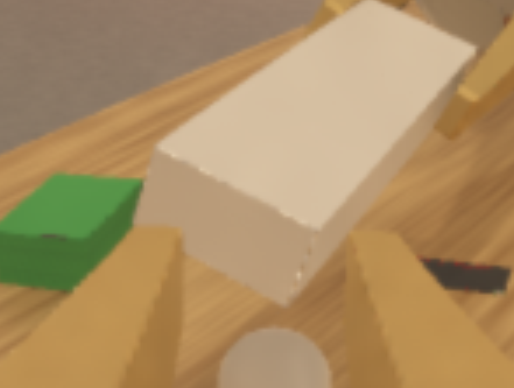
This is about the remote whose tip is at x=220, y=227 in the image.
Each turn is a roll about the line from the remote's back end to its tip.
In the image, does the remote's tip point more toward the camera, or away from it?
toward

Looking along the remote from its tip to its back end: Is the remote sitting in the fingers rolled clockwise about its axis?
no

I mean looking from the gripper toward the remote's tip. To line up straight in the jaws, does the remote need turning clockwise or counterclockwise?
counterclockwise
